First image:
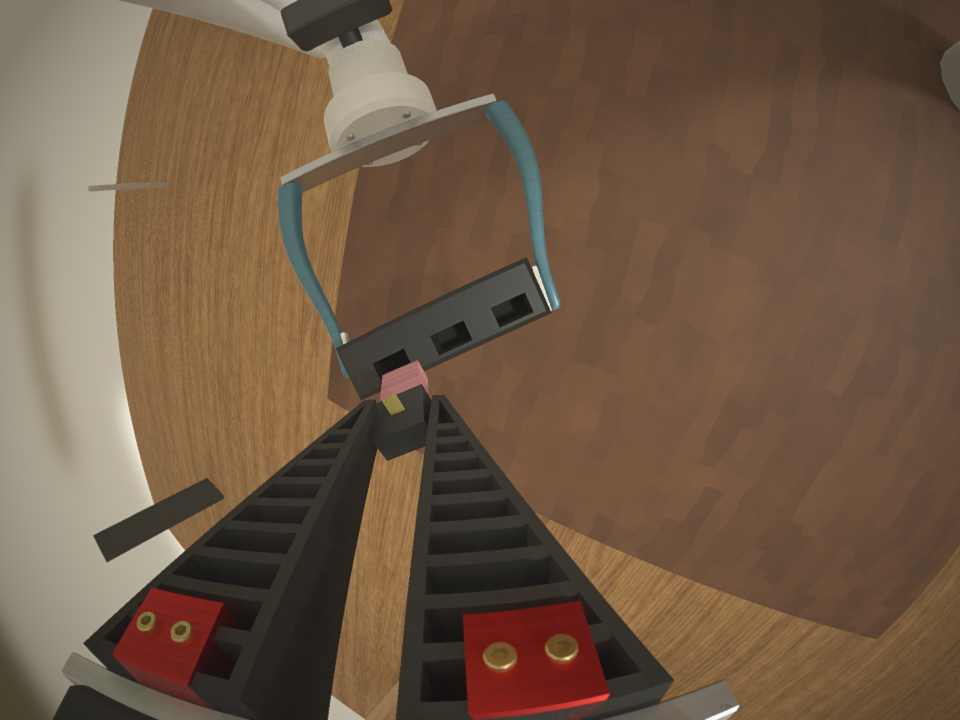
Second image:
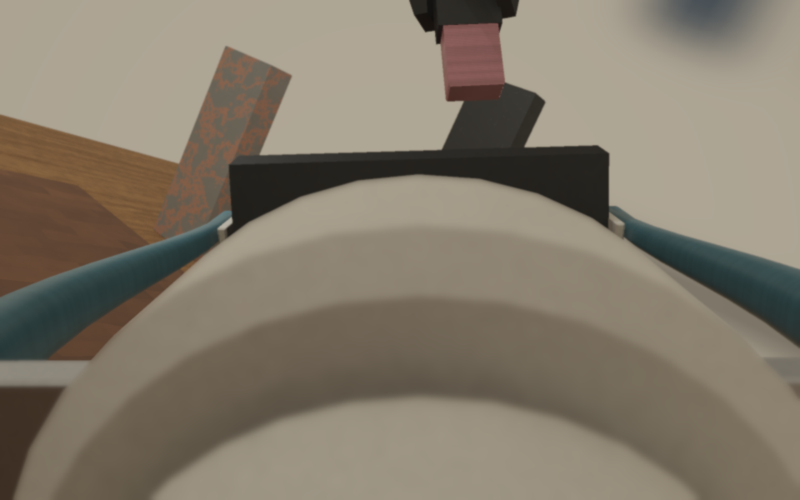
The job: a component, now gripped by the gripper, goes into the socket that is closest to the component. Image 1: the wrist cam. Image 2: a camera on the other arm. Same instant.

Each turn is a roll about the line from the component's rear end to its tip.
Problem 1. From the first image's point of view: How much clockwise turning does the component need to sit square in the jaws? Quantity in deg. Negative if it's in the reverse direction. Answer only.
19

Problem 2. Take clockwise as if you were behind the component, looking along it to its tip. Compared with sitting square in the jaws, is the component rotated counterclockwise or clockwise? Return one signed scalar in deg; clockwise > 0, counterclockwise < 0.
-19
